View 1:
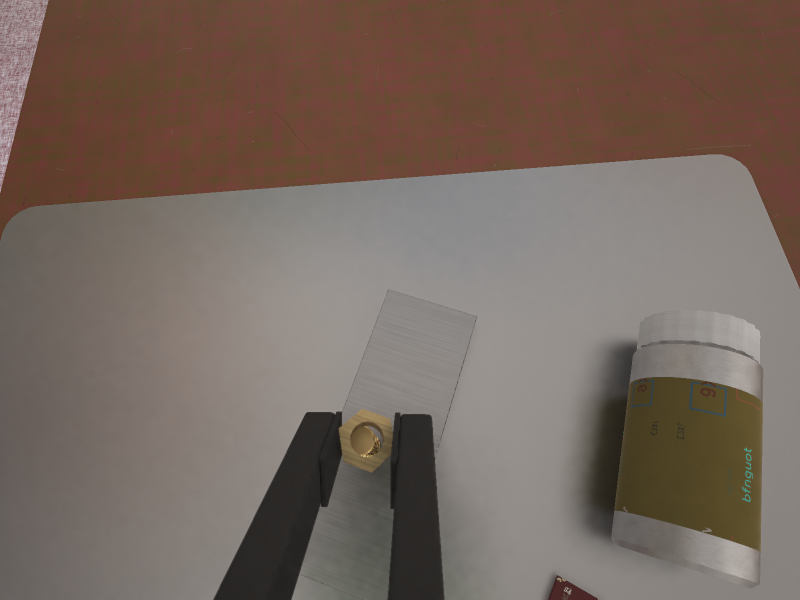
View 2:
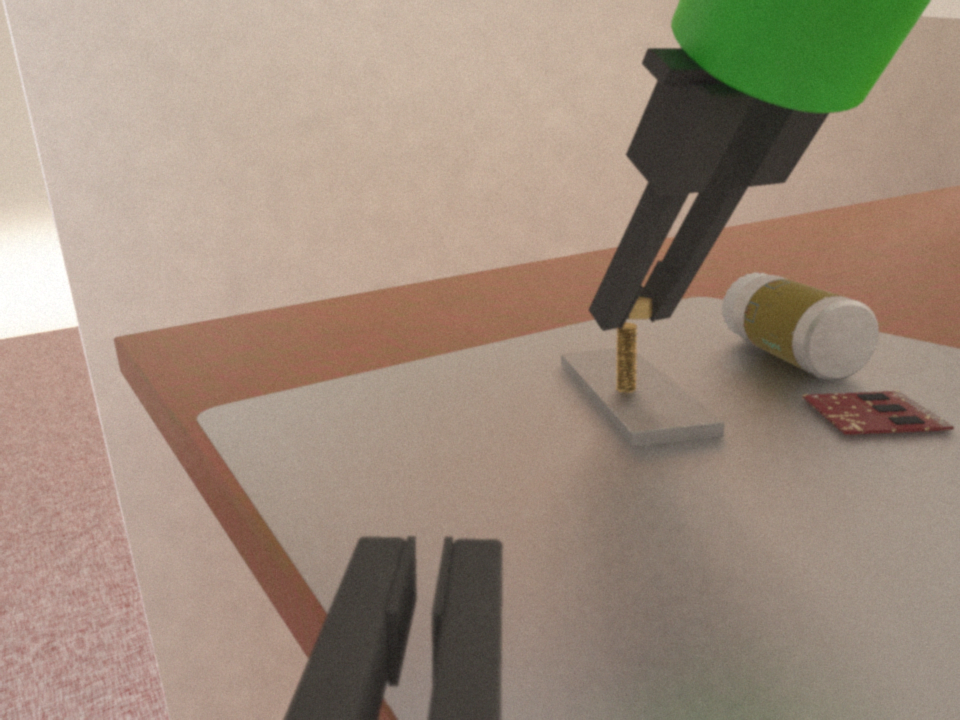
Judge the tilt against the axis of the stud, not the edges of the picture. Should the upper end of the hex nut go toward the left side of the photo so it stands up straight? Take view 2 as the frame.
Yes

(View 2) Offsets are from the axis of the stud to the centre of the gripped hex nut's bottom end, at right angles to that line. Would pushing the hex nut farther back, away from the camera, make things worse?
Yes

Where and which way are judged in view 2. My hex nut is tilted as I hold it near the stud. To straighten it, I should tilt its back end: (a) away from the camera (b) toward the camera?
b

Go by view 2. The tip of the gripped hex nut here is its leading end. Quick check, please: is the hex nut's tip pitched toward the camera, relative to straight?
Yes

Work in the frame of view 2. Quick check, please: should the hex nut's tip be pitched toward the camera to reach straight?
No

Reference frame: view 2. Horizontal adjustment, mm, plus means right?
-2.6 mm

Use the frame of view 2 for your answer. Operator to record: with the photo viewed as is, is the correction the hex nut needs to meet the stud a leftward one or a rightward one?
Leftward

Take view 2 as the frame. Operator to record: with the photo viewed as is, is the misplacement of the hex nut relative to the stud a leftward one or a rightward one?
Rightward
